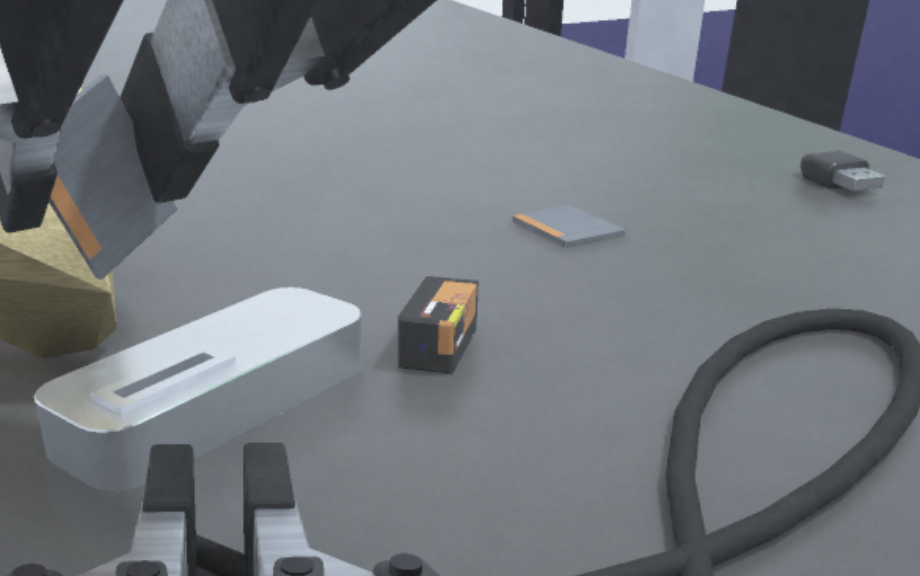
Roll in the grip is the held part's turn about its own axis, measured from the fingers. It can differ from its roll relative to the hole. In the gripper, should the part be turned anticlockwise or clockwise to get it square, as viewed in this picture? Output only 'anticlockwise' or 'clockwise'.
clockwise
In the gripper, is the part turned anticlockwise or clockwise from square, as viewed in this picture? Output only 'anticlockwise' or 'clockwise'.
anticlockwise
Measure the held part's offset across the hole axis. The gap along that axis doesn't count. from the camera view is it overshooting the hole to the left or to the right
to the left
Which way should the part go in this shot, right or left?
It should go right.
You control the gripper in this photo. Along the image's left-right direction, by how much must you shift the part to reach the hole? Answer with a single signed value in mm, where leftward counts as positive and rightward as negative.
-2 mm
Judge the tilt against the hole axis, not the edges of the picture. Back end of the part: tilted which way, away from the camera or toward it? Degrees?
Toward the camera, 10.9°
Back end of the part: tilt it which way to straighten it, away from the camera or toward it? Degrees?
Away from the camera, 10.9°
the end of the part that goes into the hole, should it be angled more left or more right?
left
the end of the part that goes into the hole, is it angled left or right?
right
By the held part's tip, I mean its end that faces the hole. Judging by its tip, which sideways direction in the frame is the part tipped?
Right
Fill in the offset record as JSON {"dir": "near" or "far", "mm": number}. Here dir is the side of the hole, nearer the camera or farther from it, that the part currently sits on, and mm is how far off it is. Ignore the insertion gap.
{"dir": "far", "mm": 3}
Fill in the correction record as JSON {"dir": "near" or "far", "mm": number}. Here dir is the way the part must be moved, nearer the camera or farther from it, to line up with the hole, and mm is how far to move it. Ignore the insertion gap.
{"dir": "near", "mm": 3}
